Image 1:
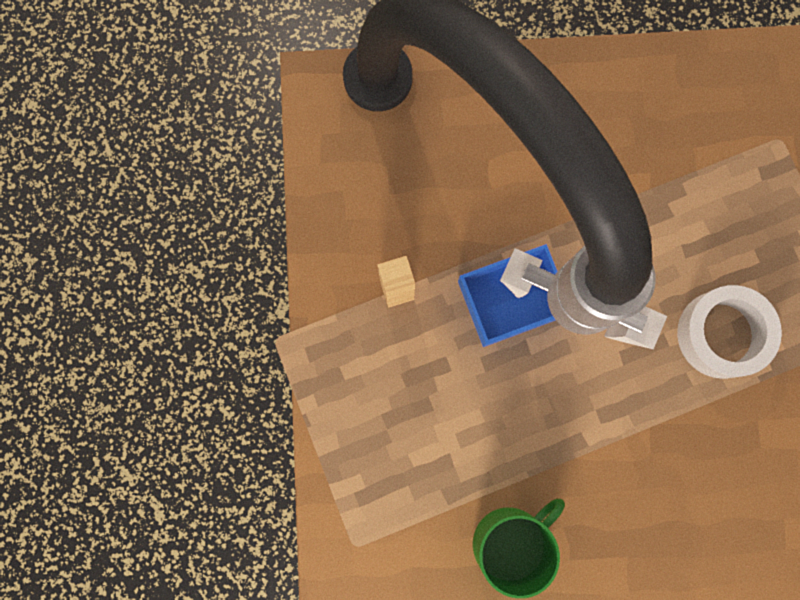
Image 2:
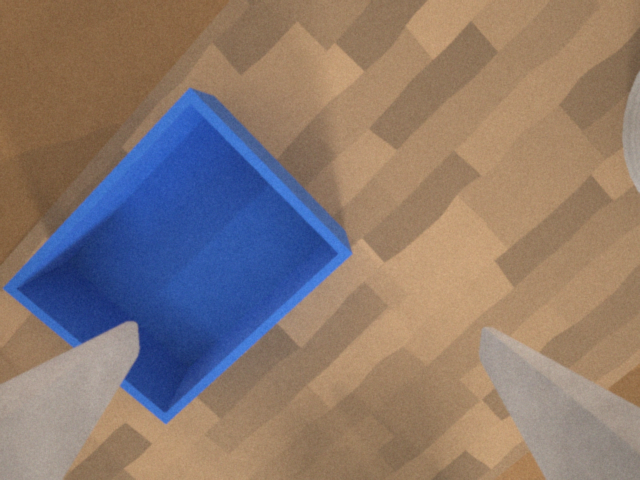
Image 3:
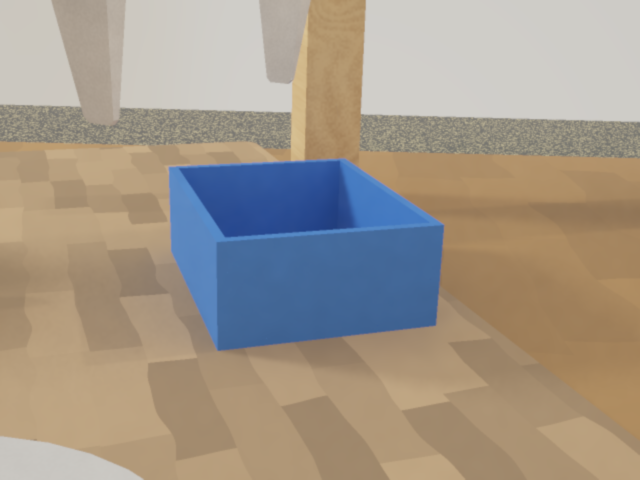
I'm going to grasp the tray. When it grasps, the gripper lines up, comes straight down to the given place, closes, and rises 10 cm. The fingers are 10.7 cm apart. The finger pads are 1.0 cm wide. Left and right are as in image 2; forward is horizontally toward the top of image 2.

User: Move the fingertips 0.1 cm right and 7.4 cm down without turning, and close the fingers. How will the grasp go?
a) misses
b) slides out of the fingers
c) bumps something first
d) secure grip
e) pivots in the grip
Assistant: d
